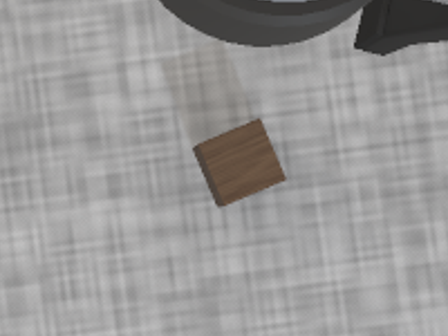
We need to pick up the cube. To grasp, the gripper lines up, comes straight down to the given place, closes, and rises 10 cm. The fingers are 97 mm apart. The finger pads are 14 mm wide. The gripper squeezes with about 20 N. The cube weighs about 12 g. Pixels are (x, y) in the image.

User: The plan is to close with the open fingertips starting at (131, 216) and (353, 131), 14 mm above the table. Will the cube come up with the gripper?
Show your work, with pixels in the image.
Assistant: Way in: clear.
The fingers overlap it by 13 mm from their tips.
Width at the pads: 27 mm
Once gripped, the pads press on it head-on.
Weight: about 12 g
Center of mass: (238, 163), 5 mm horizontally from the middle of where it's gripped
The pads can hold that.
Answer: Yes.
